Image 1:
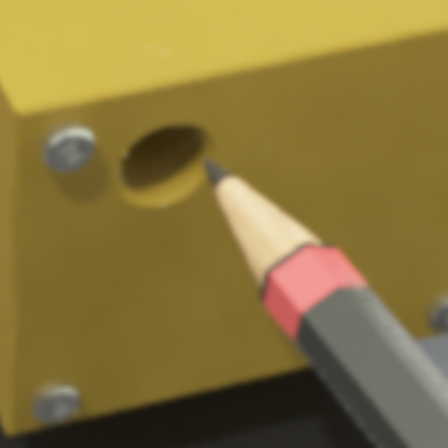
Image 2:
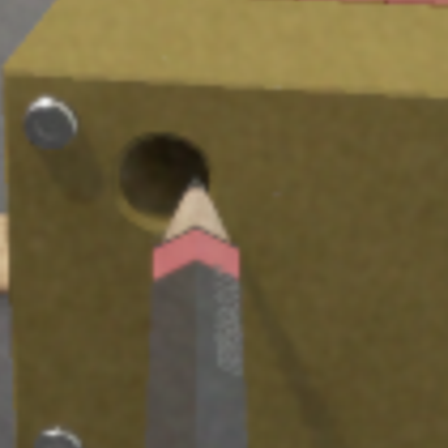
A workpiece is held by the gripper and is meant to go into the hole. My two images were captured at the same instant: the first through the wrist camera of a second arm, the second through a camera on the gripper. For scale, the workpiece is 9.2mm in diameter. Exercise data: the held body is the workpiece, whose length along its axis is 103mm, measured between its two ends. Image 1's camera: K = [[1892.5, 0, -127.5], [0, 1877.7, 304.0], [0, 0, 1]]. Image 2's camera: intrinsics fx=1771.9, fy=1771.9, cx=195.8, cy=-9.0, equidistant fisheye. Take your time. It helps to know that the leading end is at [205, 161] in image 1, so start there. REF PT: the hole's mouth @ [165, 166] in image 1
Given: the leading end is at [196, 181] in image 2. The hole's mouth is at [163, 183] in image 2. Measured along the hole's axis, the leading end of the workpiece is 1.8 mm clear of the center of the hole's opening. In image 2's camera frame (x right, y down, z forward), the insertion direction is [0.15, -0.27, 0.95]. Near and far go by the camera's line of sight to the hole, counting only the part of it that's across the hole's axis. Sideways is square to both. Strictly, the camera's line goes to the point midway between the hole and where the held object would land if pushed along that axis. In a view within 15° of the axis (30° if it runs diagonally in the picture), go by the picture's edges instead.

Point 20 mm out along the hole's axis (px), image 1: [240, 285]
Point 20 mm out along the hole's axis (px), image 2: [128, 261]
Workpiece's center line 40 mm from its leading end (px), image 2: [196, 397]
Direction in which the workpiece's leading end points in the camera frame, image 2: [0.00, -0.36, 0.93]
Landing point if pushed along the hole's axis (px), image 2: [198, 175]
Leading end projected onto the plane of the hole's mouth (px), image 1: [199, 151]
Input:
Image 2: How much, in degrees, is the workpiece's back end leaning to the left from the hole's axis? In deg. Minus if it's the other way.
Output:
-10
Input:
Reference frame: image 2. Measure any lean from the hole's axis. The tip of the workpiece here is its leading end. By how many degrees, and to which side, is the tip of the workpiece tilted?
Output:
10° to the left
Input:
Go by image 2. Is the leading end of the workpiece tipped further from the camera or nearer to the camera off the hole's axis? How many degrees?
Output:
Nearer, 2°
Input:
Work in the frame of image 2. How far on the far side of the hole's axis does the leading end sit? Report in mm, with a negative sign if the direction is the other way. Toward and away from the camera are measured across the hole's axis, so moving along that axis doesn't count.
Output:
-2
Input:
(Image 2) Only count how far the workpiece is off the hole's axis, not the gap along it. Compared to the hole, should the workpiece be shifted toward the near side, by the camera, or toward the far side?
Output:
Toward the far side, 2 mm.
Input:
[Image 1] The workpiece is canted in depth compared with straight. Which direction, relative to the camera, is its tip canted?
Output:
Toward the camera
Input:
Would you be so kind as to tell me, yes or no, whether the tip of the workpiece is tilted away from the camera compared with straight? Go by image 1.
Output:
No
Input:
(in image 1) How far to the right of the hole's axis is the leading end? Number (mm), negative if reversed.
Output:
4
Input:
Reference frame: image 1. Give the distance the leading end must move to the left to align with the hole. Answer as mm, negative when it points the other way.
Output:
4
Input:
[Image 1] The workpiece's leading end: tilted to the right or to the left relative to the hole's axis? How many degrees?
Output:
Left, 5°
